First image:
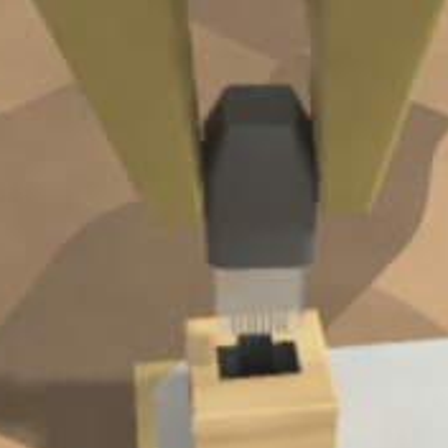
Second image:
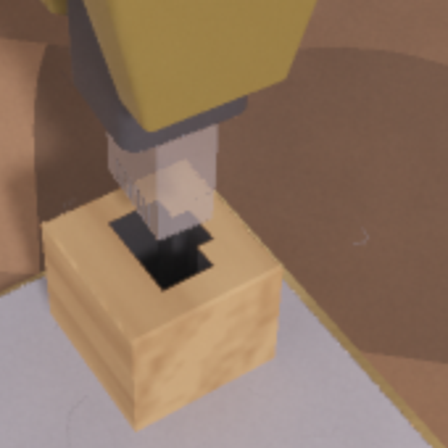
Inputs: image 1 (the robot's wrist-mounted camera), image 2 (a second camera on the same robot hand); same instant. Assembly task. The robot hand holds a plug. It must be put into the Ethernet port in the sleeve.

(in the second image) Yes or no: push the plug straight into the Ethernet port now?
No. Turn the plug 4° anticlockwise, as seen from its tail end. Then push it straight in.

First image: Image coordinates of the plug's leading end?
(258, 318)

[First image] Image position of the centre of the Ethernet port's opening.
(258, 359)

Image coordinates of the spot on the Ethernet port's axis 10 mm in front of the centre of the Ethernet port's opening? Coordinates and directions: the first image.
(258, 309)

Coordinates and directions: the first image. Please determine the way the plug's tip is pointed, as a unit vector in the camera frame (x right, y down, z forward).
[0.00, 0.74, 0.67]

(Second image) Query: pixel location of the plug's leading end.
(159, 195)

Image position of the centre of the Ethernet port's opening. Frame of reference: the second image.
(160, 244)

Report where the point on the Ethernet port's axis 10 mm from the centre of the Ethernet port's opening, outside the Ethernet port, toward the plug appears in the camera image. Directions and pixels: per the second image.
(159, 184)

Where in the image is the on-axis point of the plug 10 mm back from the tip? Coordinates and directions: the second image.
(159, 130)

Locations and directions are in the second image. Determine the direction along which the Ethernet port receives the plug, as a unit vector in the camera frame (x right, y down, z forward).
[0.02, 0.69, 0.72]

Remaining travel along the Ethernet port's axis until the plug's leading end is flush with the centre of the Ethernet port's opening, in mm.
8.2 mm

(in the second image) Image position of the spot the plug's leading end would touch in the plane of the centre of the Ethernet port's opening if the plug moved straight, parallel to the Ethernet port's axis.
(160, 244)

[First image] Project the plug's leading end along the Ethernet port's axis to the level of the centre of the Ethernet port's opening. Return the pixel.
(258, 359)
